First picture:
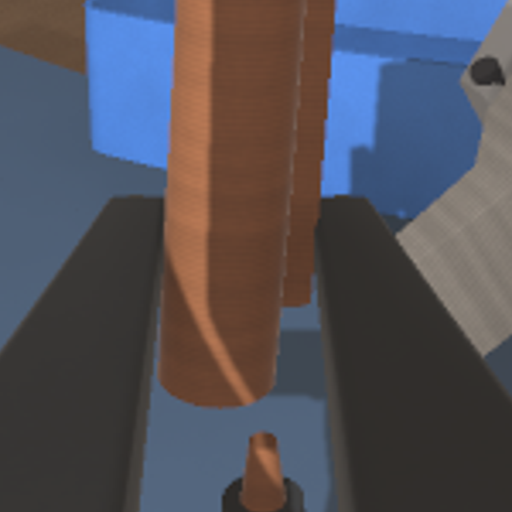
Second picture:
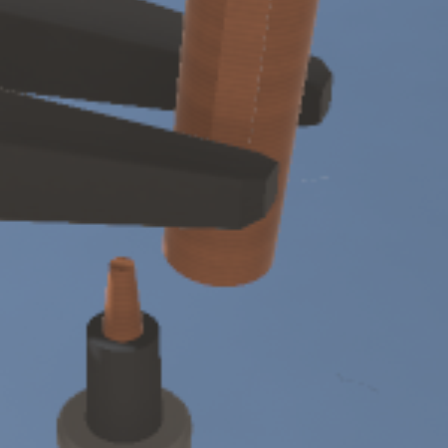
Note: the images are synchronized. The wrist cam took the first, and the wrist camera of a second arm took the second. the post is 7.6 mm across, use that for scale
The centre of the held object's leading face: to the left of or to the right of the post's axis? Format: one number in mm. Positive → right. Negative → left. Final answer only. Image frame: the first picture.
-3.8

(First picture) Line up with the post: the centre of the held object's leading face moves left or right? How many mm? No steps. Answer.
right, 3.8 mm

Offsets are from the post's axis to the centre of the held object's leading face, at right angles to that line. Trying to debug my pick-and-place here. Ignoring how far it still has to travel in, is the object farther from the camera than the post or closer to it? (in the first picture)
Farther

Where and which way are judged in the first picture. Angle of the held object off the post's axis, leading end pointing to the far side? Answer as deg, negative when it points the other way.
-6

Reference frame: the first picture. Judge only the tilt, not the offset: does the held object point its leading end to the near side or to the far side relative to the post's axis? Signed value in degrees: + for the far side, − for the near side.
-6

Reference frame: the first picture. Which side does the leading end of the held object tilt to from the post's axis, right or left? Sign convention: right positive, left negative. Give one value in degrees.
-4

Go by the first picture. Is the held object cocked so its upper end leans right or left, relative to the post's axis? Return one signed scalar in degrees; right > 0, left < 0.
4
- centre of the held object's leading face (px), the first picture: [215, 379]
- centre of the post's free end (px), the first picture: [263, 440]
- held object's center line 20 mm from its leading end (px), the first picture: [229, 181]
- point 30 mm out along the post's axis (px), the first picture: [262, 133]
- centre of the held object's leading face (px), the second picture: [218, 252]
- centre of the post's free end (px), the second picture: [121, 264]
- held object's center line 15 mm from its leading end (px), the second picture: [237, 109]
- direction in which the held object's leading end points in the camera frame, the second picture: [-0.08, 0.71, 0.70]
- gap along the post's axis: 0.7 mm
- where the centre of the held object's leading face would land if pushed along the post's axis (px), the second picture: [217, 259]
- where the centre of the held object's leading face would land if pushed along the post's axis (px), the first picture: [216, 384]
